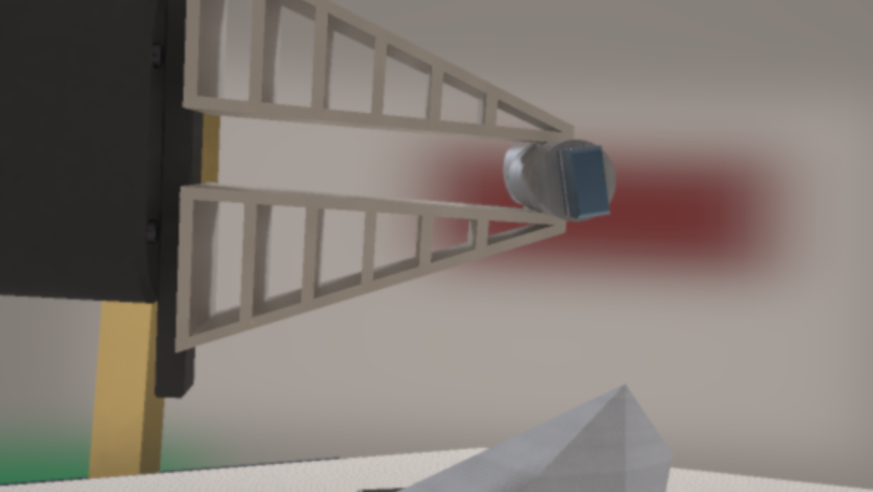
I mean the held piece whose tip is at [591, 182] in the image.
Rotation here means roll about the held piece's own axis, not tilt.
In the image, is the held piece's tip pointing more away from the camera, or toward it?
Toward

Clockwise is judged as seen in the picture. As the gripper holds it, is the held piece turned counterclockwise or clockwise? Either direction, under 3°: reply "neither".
Counterclockwise
